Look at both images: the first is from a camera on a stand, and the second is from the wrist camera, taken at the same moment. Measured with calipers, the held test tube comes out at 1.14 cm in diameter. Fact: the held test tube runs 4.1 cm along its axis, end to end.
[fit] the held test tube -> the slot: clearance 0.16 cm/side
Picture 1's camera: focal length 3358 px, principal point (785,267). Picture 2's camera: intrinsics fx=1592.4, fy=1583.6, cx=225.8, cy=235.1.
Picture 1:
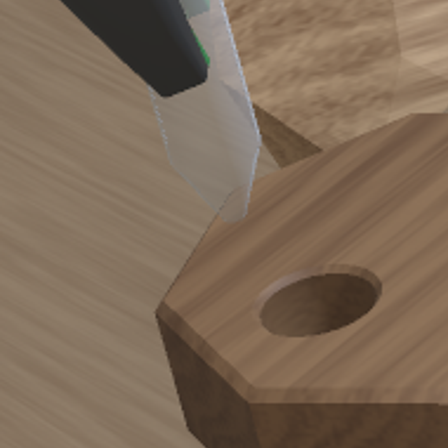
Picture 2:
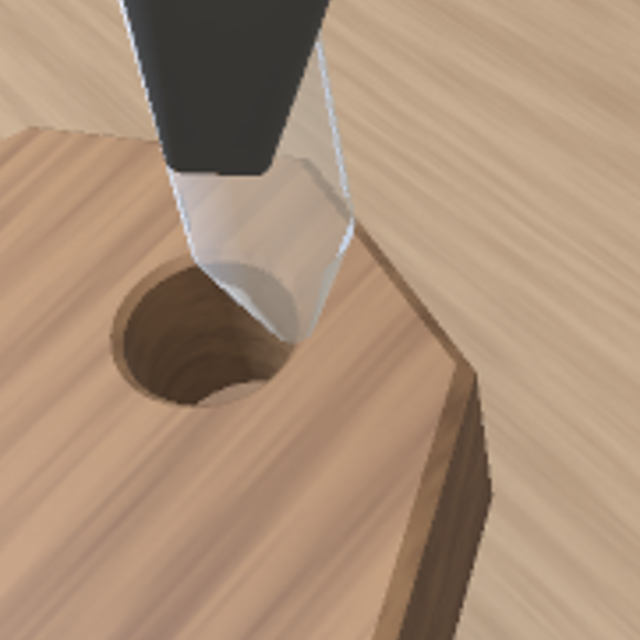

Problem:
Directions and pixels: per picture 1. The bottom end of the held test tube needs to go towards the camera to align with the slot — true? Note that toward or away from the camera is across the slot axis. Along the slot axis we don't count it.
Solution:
yes
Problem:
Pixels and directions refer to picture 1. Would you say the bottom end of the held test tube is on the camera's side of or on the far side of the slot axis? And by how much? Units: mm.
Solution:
9.4 mm to the far side
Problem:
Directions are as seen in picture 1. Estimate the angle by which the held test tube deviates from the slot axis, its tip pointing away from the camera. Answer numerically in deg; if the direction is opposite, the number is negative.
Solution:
+4
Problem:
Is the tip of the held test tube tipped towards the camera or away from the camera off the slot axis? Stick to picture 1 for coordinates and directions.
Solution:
away
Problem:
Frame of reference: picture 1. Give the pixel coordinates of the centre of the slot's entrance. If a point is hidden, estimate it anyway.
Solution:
(316,299)
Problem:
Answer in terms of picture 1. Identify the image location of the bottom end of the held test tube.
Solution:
(234,216)
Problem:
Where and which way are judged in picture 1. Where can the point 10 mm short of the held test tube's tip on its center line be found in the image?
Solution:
(215,150)
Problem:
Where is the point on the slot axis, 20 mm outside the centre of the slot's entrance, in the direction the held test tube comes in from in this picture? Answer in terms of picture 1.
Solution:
(281,161)
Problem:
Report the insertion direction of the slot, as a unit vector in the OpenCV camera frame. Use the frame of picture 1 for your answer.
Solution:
[0.14, 0.84, 0.53]
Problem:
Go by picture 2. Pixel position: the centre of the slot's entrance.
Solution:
(208,324)
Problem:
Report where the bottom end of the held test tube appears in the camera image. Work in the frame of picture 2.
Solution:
(294,327)
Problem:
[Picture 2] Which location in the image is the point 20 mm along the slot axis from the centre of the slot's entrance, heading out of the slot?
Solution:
(151,156)
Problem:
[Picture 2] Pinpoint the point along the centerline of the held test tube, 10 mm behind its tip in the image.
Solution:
(272,230)
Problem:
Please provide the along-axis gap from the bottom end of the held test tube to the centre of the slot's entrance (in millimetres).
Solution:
9.0
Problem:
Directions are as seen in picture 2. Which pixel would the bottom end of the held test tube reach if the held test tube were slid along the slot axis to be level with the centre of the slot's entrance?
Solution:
(313,398)
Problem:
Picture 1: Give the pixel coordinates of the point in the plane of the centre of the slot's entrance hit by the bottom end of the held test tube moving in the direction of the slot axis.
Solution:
(250,277)
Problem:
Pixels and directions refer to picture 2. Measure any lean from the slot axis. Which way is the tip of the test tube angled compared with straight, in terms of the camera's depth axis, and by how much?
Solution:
Toward the camera, 4°
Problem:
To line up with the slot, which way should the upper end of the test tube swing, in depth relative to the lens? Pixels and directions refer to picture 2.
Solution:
Toward the lens
